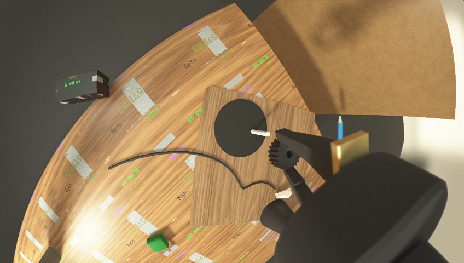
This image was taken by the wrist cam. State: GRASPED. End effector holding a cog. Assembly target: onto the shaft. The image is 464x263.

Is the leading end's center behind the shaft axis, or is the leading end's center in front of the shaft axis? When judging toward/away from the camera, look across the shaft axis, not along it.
in front

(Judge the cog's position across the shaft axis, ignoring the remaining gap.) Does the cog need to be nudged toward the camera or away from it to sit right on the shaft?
Away from it

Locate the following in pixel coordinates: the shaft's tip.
(268, 134)

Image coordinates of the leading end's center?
(280, 152)

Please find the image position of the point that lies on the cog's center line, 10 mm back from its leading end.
(285, 153)

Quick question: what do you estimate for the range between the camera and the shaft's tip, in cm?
28.3 cm

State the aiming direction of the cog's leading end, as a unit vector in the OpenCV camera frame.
[-0.35, -0.01, 0.94]

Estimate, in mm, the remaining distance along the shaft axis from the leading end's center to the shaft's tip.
Can't tell exactly from this far: probably 75 to 105 mm. A closer look would help.

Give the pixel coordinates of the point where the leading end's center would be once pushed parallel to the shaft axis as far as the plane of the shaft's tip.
(249, 142)

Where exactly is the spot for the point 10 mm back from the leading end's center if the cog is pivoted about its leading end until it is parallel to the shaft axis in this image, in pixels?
(286, 154)
